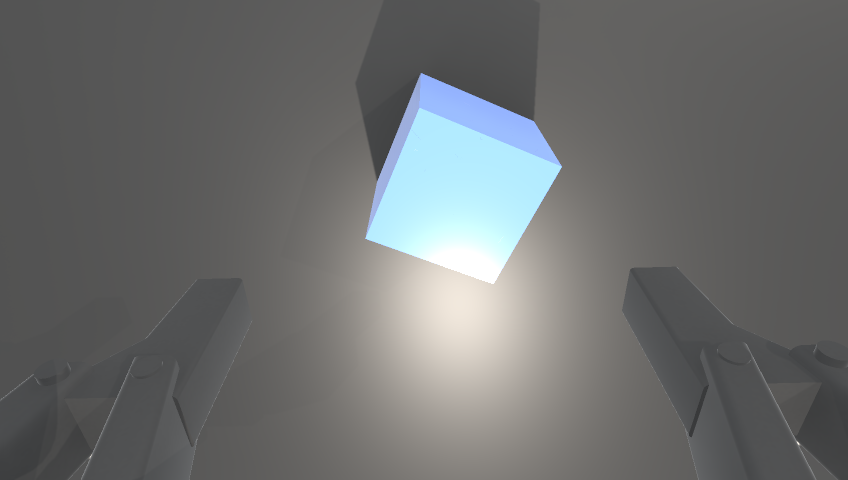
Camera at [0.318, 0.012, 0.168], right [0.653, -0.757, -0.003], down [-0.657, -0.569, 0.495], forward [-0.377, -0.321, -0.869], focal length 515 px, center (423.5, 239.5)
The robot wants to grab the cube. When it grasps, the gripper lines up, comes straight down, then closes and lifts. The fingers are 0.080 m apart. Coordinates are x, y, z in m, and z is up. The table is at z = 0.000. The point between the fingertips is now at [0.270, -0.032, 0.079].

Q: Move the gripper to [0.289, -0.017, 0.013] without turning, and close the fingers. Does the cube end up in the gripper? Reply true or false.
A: false

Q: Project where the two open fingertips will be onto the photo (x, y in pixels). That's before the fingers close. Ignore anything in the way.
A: [303, 107] and [570, 99]
